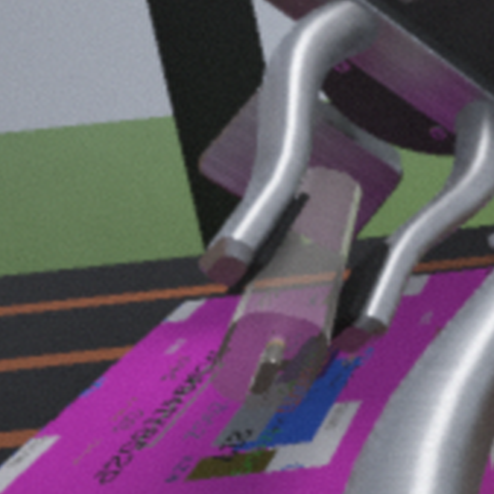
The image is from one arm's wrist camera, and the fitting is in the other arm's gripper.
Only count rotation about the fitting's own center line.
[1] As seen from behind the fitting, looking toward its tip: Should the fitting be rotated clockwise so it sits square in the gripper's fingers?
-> No
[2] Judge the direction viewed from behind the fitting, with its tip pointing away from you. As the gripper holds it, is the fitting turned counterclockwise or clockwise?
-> Clockwise
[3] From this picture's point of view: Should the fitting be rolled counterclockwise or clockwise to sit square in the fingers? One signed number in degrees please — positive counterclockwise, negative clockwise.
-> -15.8
